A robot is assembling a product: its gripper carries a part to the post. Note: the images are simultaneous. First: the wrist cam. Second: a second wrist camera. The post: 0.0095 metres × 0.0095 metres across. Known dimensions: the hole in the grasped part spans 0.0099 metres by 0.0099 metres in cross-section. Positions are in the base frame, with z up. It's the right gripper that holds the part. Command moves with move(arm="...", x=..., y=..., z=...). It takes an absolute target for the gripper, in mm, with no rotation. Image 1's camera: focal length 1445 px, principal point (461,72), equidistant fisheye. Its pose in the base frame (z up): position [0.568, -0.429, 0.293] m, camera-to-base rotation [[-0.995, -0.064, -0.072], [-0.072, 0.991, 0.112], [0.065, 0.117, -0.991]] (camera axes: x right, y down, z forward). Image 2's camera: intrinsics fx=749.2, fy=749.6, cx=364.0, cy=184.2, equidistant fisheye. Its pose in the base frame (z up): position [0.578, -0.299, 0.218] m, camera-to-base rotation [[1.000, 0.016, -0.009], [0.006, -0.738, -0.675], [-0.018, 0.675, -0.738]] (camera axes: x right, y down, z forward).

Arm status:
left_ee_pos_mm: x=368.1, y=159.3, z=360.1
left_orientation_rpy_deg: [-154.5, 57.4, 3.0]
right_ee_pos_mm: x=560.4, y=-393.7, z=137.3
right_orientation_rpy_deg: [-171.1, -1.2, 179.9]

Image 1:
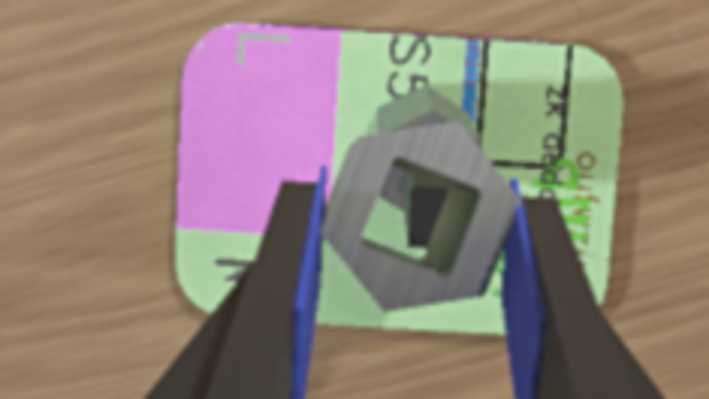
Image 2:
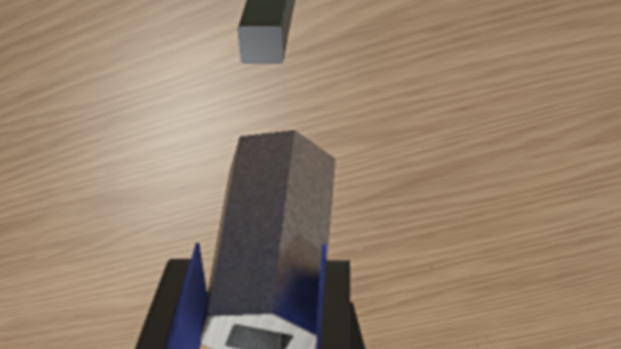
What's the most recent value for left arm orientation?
[-154.5, 57.4, 3.0]
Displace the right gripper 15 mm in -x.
move(arm="right", x=545.4, y=-393.7, z=137.3)
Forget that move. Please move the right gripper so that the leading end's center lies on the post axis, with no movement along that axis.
move(arm="right", x=553.2, y=-386.4, z=137.3)
